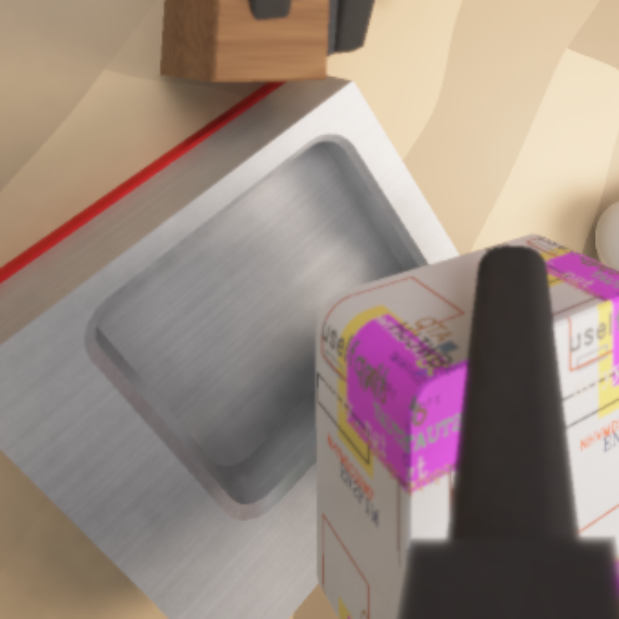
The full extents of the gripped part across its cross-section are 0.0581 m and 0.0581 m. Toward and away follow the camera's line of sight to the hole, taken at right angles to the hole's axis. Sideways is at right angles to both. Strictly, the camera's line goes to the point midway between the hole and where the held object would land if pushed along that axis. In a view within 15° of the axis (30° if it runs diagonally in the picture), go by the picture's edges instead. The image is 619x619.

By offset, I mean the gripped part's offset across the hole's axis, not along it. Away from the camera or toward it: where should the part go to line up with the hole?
Toward it
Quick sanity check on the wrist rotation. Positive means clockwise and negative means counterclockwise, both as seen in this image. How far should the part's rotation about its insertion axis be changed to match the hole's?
-30.9°
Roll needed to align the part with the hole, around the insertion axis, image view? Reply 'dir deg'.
ccw 30.9
